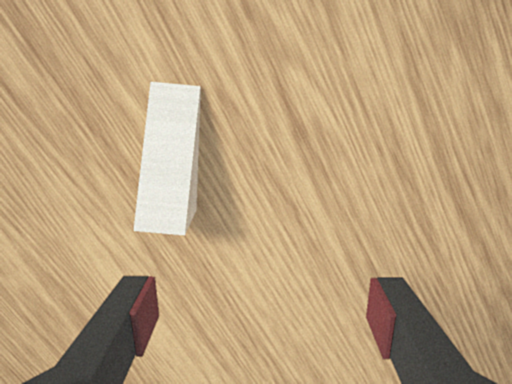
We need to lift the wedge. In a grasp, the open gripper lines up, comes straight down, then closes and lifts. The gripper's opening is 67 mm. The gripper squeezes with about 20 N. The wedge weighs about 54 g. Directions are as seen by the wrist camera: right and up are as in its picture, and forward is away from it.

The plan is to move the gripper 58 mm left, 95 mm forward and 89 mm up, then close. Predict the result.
The fingers miss it, and close on air.
